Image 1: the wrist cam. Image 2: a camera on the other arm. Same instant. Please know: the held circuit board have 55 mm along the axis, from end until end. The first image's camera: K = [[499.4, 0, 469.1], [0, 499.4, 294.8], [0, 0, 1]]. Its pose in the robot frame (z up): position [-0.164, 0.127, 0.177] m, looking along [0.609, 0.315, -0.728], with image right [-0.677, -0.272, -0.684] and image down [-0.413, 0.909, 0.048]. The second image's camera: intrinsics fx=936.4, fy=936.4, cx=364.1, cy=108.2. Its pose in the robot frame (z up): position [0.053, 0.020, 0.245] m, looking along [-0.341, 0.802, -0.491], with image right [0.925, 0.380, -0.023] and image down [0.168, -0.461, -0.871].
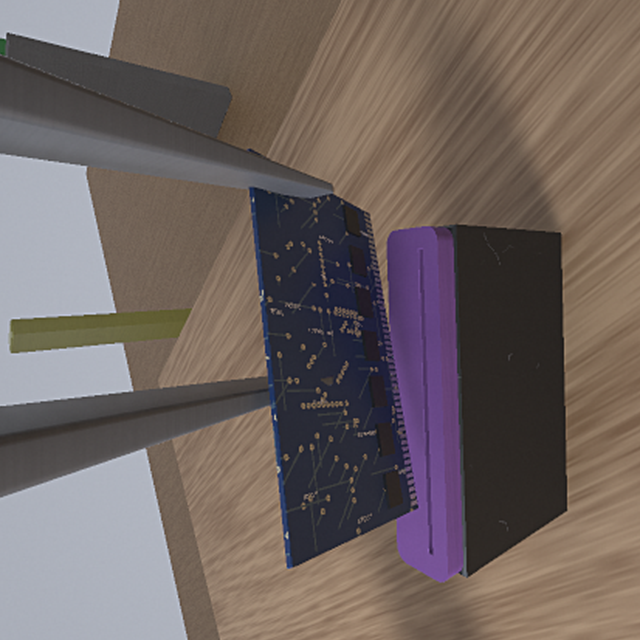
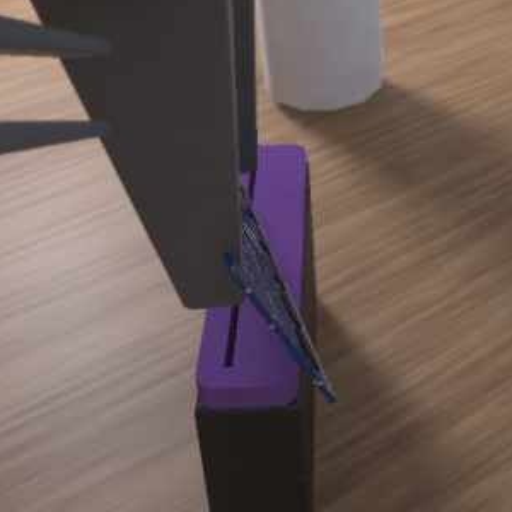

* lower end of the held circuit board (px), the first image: (390, 350)
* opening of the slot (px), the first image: (425, 403)
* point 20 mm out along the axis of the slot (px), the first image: (375, 417)
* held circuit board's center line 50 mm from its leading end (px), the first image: (281, 338)
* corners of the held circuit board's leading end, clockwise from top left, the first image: (367, 222), (371, 220), (417, 499), (412, 499)
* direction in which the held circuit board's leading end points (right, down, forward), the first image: [0.38, 0.16, 0.91]
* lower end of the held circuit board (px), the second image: (276, 267)
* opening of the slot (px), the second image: (243, 246)
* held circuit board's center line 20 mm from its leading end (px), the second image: (245, 225)
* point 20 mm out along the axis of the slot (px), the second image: (237, 191)
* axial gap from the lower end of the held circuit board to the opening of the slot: 4.9 mm
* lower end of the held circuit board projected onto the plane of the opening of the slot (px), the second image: (277, 281)
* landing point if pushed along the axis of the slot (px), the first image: (402, 348)
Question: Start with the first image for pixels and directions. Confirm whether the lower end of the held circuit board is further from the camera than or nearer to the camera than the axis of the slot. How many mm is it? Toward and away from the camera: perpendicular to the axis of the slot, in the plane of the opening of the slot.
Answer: further, 6.5 mm
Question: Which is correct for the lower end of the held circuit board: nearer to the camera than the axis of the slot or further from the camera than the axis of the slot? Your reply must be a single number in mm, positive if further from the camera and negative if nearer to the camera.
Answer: 6.5
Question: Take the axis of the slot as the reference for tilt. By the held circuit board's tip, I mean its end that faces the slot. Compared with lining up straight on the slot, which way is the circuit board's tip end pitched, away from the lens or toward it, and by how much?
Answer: Away from the lens, 23°
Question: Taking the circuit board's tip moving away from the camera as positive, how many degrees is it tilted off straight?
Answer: 23°
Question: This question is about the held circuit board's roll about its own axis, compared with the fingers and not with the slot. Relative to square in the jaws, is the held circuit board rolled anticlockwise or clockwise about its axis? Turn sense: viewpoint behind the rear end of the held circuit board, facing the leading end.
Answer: anticlockwise
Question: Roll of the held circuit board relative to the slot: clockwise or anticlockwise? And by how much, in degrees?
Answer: anticlockwise, 18 deg
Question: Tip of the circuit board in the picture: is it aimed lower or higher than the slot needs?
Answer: lower
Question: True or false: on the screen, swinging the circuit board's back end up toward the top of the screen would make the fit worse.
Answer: True
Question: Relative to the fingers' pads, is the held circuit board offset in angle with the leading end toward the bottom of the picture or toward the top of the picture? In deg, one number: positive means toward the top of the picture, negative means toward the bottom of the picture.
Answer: -9
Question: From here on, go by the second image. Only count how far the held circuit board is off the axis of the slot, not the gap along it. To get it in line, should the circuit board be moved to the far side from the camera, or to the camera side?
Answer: To the far side from the camera, 18.3 mm.
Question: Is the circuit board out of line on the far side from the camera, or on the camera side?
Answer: On the camera side, 18.3 mm.
